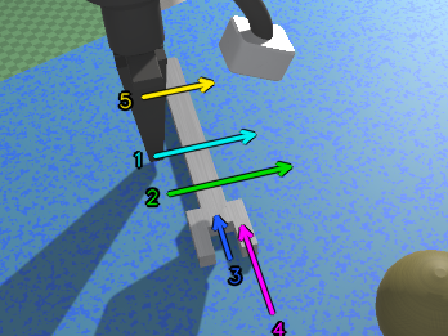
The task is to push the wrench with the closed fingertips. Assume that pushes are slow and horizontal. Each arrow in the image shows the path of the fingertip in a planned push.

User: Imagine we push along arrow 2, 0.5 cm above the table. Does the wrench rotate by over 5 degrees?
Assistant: Yes.
